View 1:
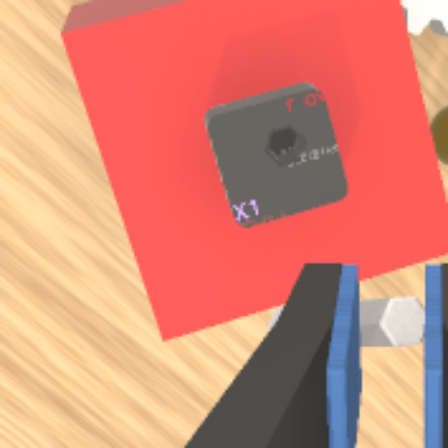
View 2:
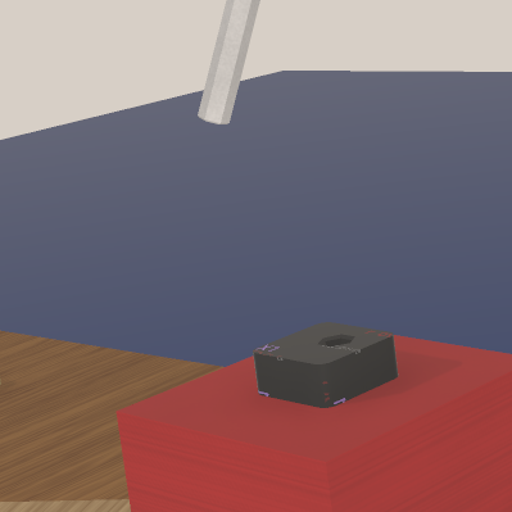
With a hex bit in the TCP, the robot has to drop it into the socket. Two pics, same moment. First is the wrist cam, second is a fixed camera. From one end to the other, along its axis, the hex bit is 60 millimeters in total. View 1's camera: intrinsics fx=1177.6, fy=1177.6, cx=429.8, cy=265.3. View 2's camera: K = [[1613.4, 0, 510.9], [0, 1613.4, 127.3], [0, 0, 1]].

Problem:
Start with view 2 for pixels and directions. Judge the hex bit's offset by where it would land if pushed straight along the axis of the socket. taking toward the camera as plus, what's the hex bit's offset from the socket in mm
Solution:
+2.1 mm
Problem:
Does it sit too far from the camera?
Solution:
No.
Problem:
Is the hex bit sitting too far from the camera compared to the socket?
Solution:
No
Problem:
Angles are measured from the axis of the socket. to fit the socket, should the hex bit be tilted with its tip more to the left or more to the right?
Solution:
right
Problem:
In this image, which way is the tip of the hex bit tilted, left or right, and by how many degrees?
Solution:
Left, 21 degrees
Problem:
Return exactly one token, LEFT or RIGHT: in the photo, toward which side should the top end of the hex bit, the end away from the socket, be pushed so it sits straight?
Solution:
LEFT
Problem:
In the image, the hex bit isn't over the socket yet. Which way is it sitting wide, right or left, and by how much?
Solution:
Left, 24.6 mm
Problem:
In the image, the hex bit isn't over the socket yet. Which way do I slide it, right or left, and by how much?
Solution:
Right, 24.6 mm
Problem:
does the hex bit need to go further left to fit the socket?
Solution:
no
